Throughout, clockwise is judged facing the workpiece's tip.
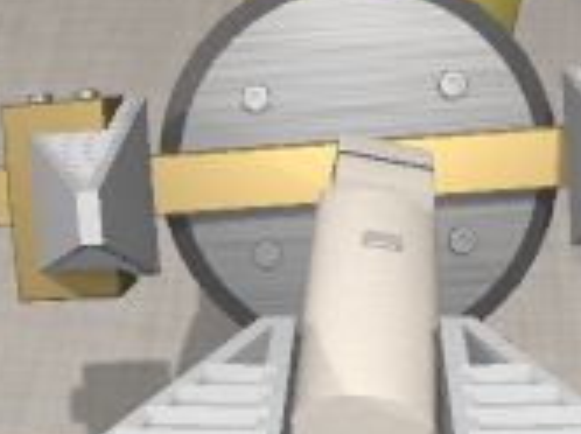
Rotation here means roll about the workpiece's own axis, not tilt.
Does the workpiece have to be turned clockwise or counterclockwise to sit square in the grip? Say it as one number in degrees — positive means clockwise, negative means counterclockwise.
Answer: 11.2

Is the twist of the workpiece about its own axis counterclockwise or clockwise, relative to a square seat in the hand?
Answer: Counterclockwise
